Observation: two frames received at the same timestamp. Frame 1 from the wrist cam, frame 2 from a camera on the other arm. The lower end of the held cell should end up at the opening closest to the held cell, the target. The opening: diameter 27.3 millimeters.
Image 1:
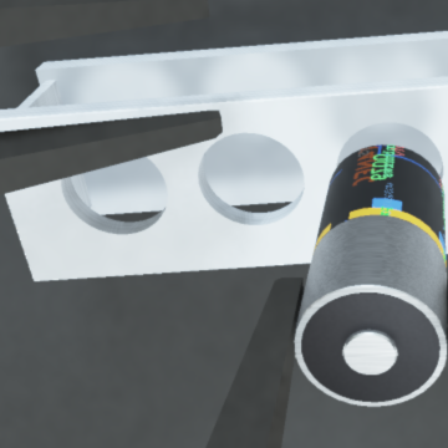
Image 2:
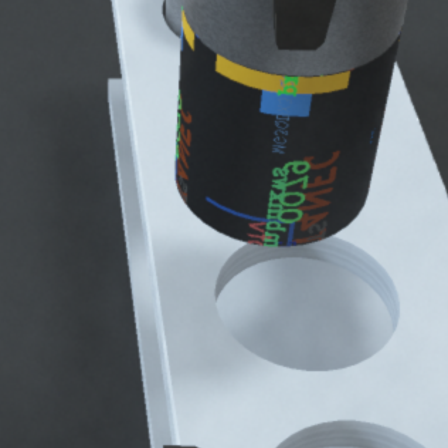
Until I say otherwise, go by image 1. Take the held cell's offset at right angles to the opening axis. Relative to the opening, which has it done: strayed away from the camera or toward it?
toward
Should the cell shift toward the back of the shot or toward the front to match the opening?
Toward the back
